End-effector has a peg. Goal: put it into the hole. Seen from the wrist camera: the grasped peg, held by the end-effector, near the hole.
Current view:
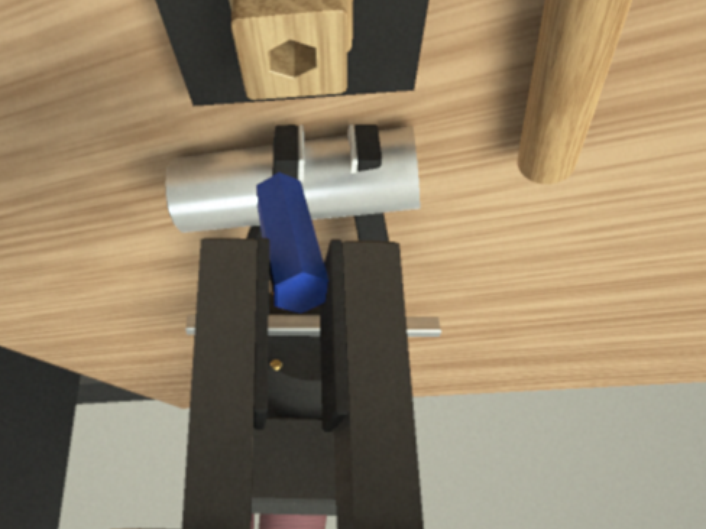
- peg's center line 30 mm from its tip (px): (301, 293)
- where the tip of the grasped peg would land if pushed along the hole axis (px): (279, 66)
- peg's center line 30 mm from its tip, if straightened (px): (277, 323)
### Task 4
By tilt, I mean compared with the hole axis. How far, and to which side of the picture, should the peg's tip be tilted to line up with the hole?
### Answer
9° to the right
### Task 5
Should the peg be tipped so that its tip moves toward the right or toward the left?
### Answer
Its tip should move toward the right.
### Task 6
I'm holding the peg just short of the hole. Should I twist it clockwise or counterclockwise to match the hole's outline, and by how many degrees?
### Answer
Counterclockwise, 8 degrees.
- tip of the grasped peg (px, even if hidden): (278, 191)
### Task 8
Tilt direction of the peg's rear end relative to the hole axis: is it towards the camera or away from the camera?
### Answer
towards
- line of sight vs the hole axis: 48°
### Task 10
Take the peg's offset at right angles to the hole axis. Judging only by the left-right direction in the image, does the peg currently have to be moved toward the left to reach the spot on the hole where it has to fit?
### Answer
No
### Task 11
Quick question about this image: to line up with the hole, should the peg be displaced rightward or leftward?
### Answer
It should be displaced rightward.
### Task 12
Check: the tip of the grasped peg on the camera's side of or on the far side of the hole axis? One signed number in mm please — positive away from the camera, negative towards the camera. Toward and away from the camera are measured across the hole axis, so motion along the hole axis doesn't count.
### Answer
+2.0
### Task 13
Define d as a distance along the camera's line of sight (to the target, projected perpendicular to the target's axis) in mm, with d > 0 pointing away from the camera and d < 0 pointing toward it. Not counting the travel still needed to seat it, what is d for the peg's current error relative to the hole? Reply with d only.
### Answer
2.0
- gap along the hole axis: 35.2 mm
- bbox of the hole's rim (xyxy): [267, 41, 316, 77]
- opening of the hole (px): (292, 60)
